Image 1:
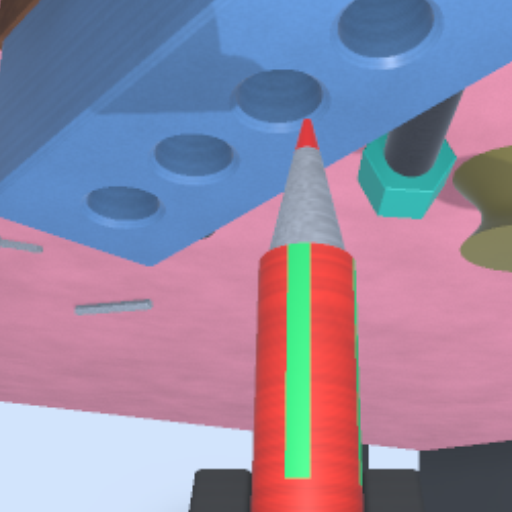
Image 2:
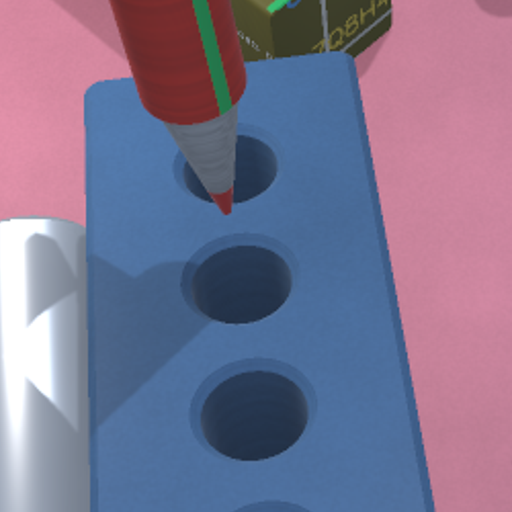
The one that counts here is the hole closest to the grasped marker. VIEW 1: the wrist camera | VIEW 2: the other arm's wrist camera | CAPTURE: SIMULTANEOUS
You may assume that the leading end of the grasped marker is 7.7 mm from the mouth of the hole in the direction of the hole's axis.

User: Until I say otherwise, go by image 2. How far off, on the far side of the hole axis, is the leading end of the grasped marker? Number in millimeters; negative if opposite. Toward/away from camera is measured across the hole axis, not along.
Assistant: 7
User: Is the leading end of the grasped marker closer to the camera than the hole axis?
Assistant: no
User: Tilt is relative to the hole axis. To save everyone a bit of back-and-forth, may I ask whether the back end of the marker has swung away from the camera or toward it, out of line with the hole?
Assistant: Toward
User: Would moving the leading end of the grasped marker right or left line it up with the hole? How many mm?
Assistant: 0 mm
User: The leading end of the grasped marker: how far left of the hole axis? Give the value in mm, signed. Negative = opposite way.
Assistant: 0
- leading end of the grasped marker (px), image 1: (307, 121)
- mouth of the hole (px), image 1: (280, 103)
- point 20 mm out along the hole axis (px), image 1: (285, 202)
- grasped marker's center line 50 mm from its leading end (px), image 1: (307, 425)
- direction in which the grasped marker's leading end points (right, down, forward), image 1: [0.00, -0.89, 0.46]
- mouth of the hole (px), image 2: (240, 278)
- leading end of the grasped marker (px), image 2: (226, 211)
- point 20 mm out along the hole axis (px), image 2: (222, 184)
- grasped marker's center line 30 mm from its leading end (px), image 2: (187, 63)
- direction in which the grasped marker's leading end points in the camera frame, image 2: [0.08, 0.55, 0.83]
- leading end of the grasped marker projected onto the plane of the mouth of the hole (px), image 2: (233, 245)
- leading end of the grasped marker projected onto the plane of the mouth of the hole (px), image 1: (304, 83)
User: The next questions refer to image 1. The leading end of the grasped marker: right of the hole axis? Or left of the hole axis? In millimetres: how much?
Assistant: right, 4 mm
